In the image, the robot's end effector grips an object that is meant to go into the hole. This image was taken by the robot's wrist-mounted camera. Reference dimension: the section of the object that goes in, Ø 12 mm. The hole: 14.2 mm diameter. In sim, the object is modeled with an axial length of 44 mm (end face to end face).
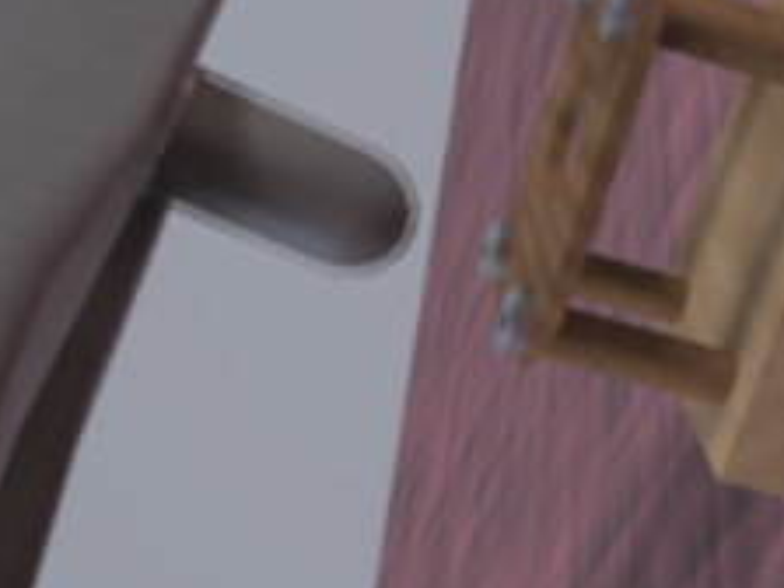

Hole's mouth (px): [567, 131]
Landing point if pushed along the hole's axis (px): [544, 275]
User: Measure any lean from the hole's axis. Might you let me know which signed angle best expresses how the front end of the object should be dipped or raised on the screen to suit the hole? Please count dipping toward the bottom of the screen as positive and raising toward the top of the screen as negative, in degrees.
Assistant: -8°
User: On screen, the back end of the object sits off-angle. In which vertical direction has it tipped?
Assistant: Up
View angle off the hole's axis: 79 degrees
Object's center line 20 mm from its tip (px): [194, 141]
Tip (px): [411, 237]
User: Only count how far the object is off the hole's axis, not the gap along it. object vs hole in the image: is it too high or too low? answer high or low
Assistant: low
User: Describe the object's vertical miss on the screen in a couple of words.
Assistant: Too far down
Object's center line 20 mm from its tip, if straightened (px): [182, 173]
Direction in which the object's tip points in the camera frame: [0.89, 0.41, 0.17]
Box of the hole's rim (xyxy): [542, 59, 593, 203]
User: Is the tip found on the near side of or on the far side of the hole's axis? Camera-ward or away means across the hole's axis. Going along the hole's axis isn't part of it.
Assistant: Near side
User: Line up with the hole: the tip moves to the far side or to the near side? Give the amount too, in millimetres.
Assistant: Far side, 8.8 mm
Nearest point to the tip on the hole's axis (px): [443, 94]
